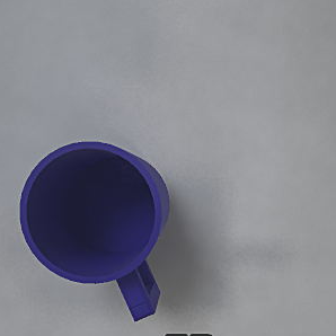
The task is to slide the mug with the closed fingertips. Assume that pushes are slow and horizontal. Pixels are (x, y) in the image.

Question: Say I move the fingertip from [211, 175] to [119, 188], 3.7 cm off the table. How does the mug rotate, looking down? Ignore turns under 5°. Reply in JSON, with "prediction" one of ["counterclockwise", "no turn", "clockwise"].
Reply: {"prediction": "counterclockwise"}
